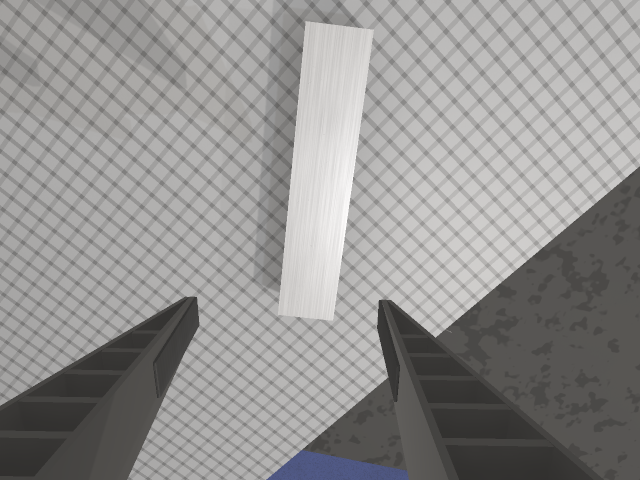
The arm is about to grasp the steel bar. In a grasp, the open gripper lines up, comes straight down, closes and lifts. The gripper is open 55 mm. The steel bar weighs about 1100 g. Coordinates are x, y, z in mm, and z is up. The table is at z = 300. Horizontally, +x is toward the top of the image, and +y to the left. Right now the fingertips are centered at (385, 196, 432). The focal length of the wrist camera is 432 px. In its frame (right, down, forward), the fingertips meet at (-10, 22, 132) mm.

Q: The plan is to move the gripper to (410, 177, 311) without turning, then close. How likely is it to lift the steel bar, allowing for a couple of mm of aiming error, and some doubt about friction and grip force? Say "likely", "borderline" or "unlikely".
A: borderline

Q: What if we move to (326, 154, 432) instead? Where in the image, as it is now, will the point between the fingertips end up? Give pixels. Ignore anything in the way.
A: (414, 462)

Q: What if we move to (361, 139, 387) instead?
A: (433, 313)

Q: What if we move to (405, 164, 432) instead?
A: (396, 249)

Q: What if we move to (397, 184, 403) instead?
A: (328, 244)

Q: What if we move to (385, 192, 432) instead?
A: (301, 312)

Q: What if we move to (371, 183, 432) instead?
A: (332, 352)

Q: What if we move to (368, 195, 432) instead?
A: (294, 361)

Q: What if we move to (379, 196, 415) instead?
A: (292, 302)
